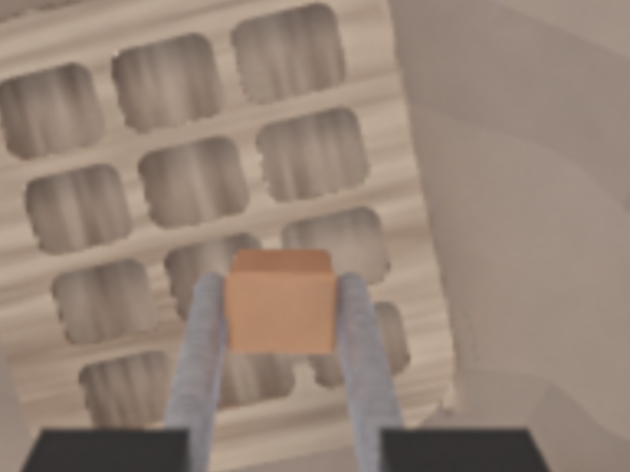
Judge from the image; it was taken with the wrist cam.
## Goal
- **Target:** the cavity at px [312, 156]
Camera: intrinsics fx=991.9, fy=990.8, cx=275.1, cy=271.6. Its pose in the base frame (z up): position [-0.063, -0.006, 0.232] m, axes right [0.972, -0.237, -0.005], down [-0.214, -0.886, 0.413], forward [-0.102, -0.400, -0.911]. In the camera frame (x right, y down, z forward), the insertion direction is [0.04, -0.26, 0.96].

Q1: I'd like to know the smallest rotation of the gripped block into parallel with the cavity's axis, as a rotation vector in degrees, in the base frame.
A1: [6, -3, 0]

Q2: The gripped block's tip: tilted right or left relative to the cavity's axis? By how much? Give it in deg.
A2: left, 1.4°

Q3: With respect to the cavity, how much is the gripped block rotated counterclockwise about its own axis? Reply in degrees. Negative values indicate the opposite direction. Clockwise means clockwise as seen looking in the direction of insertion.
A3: -13.5

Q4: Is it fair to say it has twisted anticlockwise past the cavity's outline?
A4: No

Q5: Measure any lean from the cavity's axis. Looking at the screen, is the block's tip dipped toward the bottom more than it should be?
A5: Yes

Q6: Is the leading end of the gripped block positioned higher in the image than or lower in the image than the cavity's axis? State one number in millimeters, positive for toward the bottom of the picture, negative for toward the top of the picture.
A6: 19

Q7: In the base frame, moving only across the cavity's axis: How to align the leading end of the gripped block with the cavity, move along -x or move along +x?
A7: +x

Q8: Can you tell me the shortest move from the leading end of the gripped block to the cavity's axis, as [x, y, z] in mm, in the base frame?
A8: [9.4, 16.6, -2.7]

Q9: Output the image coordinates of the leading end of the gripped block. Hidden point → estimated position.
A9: (282, 282)

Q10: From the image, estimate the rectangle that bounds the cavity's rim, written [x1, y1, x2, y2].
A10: [252, 103, 372, 207]

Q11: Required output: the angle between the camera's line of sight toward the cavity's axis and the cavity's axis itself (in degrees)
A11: 8.6°

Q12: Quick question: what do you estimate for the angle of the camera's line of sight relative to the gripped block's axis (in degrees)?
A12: 9.2°

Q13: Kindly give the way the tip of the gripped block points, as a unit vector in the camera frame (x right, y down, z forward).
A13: [0.02, -0.15, 0.99]

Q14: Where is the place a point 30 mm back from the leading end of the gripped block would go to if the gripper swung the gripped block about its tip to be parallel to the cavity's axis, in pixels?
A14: (276, 333)

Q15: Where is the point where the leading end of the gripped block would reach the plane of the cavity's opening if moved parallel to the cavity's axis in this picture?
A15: (289, 236)
